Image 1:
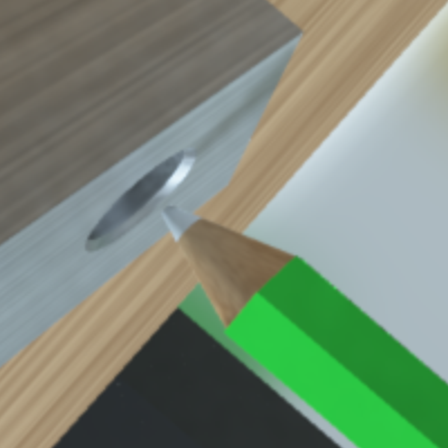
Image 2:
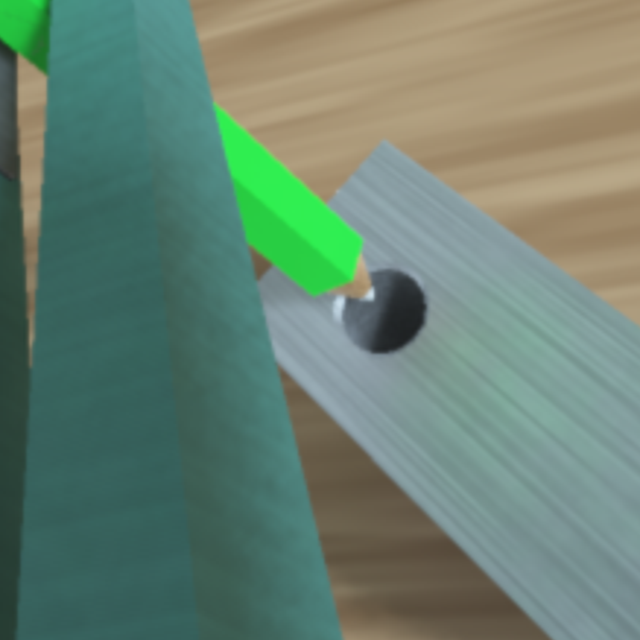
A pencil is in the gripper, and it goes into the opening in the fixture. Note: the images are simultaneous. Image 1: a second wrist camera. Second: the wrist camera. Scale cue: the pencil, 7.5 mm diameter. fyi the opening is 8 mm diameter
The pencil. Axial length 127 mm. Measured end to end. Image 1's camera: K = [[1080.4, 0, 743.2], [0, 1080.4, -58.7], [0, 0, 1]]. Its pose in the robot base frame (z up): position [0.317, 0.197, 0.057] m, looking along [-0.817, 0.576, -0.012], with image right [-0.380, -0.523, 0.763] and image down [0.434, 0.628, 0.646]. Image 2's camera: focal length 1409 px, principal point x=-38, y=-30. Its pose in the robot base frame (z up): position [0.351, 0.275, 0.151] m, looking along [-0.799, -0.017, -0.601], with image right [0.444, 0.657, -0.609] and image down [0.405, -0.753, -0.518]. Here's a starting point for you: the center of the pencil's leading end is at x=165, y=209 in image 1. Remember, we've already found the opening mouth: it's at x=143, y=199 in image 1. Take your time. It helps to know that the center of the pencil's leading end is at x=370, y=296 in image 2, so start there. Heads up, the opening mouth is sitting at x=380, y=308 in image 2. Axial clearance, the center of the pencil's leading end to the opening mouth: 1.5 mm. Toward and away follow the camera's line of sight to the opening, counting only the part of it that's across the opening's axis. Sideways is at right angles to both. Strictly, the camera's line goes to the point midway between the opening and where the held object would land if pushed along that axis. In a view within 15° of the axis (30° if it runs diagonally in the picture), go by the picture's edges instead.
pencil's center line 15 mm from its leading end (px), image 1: x=325, y=346
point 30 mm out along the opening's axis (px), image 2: x=215, y=164
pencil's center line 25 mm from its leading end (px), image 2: x=234, y=177
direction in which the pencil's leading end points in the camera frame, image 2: [0.61, 0.52, 0.60]
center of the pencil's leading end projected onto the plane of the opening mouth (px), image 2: x=377, y=302
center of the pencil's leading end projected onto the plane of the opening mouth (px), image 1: x=149, y=195
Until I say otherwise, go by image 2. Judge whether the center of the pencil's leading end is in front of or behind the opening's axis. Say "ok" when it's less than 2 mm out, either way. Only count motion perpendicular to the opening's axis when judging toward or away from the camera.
ok
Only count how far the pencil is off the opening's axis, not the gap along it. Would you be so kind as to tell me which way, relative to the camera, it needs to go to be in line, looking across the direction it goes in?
Toward the camera
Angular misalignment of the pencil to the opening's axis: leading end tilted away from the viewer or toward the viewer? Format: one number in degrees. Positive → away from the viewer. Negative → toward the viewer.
0.0
